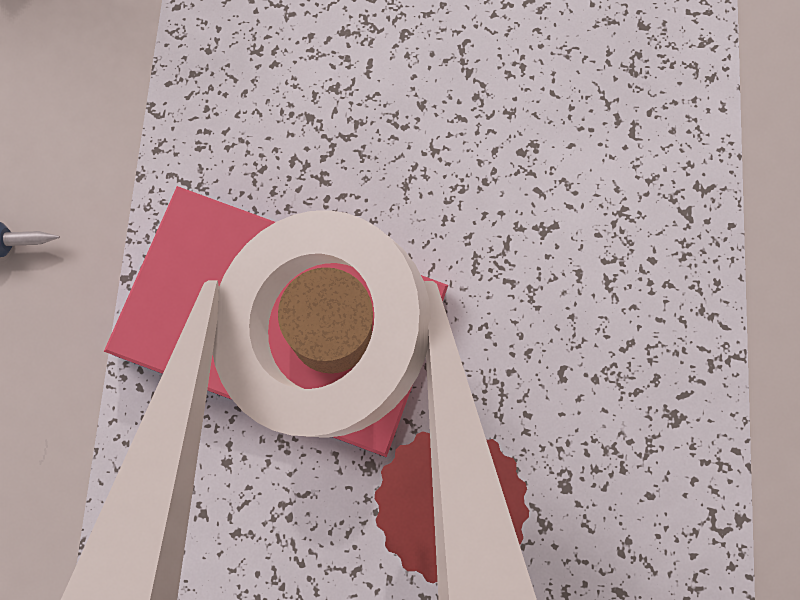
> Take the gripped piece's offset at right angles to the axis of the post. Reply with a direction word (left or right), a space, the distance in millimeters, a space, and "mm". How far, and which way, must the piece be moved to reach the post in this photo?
left 2.9 mm

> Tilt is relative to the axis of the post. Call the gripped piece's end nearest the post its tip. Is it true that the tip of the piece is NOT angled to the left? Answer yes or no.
yes

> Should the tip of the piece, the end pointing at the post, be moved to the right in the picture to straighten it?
No

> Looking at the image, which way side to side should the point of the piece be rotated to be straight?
Left

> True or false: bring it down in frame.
False
